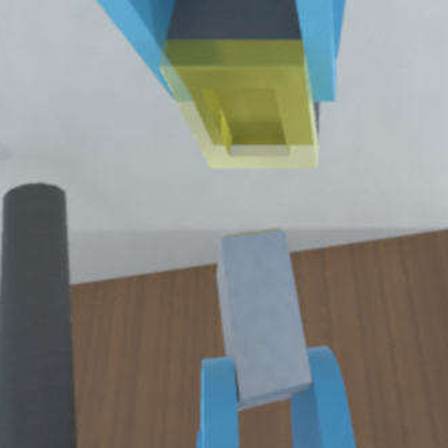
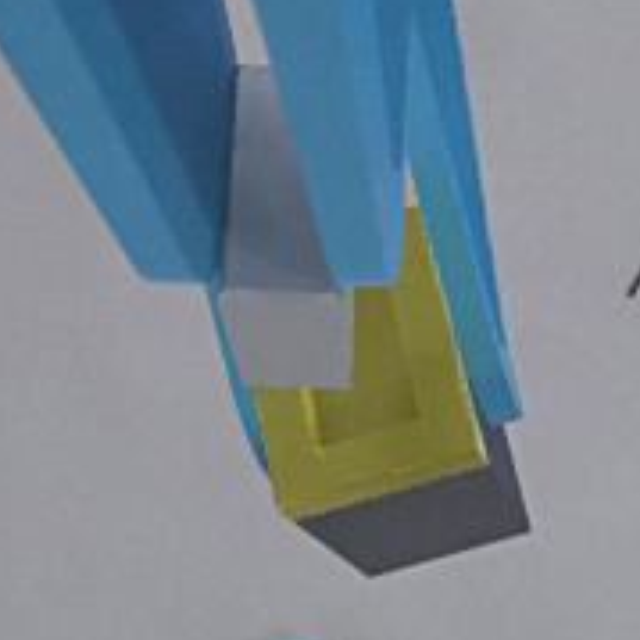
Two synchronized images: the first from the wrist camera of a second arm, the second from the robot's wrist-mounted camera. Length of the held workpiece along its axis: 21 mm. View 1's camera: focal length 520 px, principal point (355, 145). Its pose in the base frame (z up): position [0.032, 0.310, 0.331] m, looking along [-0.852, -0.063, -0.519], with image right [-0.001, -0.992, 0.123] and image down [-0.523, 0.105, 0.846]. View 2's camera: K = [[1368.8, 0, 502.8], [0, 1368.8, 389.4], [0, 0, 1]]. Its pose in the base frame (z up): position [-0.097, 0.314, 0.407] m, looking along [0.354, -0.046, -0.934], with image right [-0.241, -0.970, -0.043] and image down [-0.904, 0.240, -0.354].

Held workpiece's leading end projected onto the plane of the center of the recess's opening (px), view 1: (260, 136)
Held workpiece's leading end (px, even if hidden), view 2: (303, 287)
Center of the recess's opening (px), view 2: (345, 339)
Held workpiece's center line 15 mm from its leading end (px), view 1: (262, 353)
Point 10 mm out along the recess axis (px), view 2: (316, 302)
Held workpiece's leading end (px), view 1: (247, 250)

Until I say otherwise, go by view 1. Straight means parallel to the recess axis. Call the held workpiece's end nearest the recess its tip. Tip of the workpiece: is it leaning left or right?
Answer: Left.

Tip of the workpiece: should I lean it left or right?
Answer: Right.

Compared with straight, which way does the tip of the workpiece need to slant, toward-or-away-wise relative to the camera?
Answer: Away from the camera

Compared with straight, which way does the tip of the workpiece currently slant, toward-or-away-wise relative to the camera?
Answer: Toward the camera
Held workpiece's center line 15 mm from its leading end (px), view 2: (291, 213)
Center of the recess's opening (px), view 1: (249, 126)
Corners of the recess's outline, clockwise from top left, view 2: (274, 265), (375, 234), (420, 418), (312, 449)
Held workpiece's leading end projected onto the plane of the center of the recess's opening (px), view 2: (364, 366)
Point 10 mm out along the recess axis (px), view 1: (242, 179)

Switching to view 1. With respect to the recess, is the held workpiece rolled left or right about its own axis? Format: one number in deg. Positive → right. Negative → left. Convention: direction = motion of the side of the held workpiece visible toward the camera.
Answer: 14.5

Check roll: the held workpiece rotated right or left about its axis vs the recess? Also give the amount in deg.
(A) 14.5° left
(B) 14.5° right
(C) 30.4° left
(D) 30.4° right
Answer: B

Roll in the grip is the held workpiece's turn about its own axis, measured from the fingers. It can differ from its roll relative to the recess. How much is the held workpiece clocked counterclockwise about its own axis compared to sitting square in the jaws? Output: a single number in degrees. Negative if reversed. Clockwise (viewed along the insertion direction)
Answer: 0.7

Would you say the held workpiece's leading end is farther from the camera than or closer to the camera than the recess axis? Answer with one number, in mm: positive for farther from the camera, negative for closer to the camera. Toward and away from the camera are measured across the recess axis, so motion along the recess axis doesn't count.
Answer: 3

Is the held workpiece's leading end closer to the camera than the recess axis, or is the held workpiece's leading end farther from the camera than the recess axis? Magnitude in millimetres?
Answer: 3 mm farther

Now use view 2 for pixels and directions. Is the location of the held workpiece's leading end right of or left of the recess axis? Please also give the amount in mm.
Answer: 2 mm right
